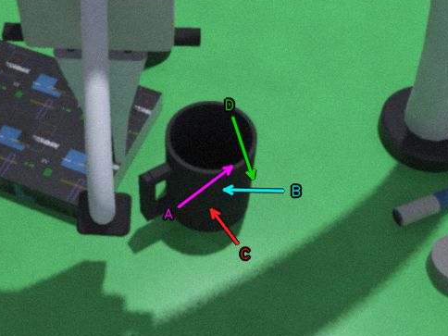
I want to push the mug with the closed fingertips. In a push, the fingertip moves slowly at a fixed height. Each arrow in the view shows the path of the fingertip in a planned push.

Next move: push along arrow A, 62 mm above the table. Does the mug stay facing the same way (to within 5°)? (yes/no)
no
